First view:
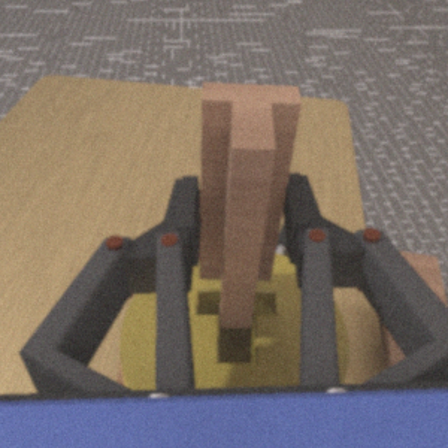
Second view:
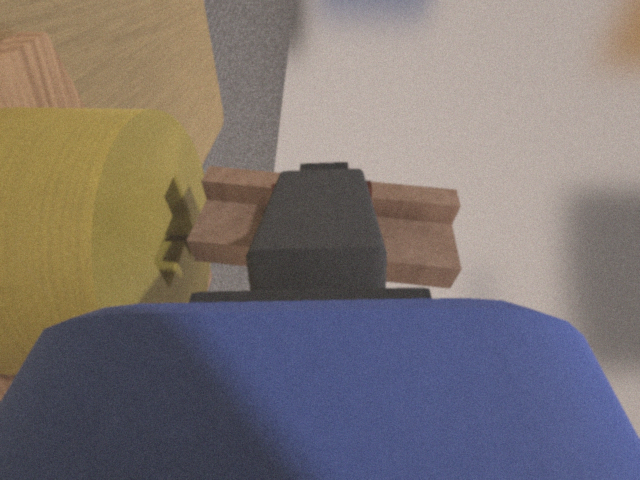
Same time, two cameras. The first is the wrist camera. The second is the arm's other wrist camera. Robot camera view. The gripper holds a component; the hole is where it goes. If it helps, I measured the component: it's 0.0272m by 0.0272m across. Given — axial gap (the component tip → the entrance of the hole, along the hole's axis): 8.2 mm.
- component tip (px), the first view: (235, 292)
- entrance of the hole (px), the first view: (237, 323)
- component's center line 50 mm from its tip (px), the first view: (243, 202)
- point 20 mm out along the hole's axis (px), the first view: (239, 288)
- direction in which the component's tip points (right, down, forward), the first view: [-0.06, 0.78, 0.63]
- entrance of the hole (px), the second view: (176, 238)
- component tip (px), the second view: (204, 221)
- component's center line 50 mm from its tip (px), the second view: (347, 235)
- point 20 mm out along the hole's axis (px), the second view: (235, 238)
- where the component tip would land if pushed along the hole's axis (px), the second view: (181, 220)
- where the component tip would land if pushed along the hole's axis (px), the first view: (234, 307)
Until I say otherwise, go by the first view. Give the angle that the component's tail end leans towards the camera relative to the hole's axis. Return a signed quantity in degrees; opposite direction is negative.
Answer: +6
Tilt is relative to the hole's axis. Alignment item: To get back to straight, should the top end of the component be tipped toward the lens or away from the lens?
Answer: The top end should be tipped 6° away from the lens.
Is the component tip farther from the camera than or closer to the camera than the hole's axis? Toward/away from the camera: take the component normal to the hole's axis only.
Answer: farther
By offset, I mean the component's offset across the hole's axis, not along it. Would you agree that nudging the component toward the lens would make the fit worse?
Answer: No
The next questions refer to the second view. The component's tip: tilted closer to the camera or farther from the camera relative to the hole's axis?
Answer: farther
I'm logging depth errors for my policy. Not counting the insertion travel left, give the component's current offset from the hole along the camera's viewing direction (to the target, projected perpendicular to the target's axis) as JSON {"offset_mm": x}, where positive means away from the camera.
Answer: {"offset_mm": 4}
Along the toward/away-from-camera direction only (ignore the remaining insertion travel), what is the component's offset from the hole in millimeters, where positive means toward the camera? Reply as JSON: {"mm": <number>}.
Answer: {"mm": -4}
